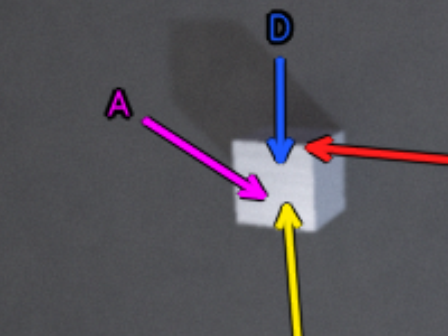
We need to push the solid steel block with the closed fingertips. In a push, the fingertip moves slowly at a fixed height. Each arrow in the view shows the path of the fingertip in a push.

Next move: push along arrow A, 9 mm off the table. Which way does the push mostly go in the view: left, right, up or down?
right

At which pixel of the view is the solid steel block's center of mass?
(290, 176)

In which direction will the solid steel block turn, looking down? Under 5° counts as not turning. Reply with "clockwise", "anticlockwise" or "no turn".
anticlockwise
